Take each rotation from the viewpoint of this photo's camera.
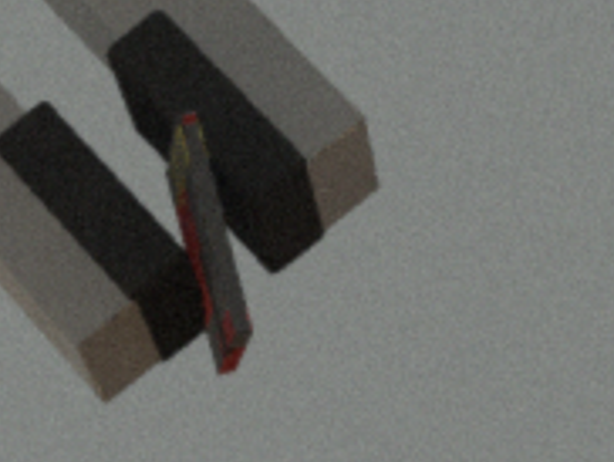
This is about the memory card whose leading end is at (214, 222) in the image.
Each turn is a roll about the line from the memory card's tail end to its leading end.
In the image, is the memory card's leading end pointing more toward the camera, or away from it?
Toward

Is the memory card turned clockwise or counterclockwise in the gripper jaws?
Clockwise

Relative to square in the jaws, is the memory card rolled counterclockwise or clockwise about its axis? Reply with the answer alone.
Clockwise
